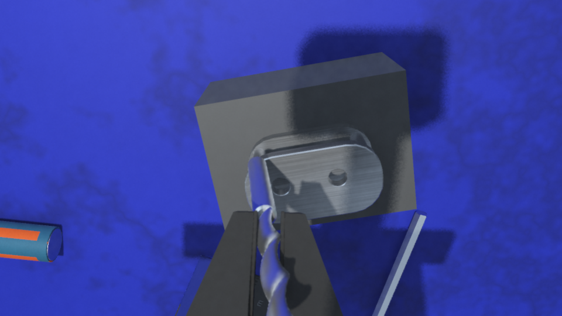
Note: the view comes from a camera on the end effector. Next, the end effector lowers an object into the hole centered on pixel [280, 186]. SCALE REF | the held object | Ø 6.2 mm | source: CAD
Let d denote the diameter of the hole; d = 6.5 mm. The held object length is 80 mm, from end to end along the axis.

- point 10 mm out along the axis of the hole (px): (280, 199)
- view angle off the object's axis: 22°
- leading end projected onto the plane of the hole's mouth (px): (257, 157)
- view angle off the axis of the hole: 25°
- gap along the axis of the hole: 0.6 cm
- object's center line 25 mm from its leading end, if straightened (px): (252, 198)
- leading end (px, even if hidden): (256, 164)

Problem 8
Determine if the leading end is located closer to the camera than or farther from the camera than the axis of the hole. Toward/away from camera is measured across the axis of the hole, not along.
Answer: closer

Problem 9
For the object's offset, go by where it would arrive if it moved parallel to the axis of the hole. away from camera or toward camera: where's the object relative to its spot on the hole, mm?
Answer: toward camera, 10 mm
